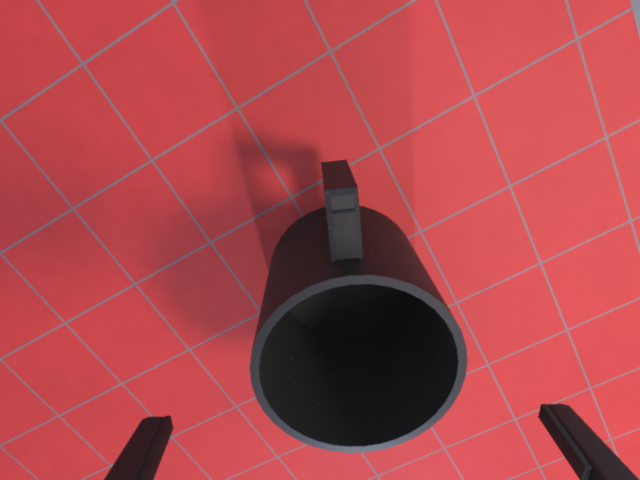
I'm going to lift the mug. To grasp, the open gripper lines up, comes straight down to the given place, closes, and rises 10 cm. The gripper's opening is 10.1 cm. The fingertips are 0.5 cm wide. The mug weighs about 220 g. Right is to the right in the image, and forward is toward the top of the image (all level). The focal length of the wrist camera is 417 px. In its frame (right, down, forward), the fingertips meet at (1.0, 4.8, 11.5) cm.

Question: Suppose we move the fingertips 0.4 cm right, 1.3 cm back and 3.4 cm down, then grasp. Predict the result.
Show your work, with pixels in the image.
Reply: Open fingertips: (216, 376) and (494, 367)
Their height above the table: 9.3 cm
Way in: clear.
Between the pads: nothing. They close 0.7 cm short of it.
Answer: The fingers miss it, and close on air.
